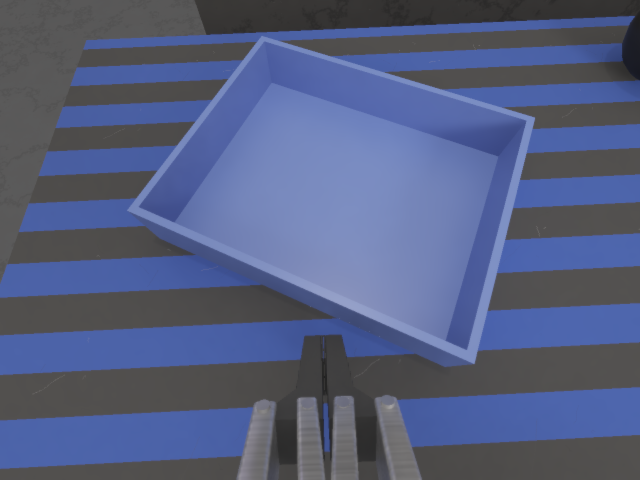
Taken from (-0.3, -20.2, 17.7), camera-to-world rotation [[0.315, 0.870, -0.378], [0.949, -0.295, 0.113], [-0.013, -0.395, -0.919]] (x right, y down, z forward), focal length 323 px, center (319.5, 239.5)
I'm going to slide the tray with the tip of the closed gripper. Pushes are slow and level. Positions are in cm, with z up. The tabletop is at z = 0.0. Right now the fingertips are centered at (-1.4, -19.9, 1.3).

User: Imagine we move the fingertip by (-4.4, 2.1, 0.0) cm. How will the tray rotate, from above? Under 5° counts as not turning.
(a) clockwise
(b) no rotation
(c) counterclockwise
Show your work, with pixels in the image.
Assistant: The push goes from (323, 352) to (334, 258).
In the image, it goes mostly up.
The center of mass is at (340, 186).
The push's line passes through the center of mass.
Pushing up, through the center of mass, slides it with almost no turn.
Answer: b

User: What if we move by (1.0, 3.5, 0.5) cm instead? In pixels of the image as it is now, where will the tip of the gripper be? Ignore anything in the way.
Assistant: (401, 348)

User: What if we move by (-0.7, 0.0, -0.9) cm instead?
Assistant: (319, 340)

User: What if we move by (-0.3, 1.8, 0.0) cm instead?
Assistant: (355, 334)

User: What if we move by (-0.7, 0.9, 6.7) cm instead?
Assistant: (343, 302)
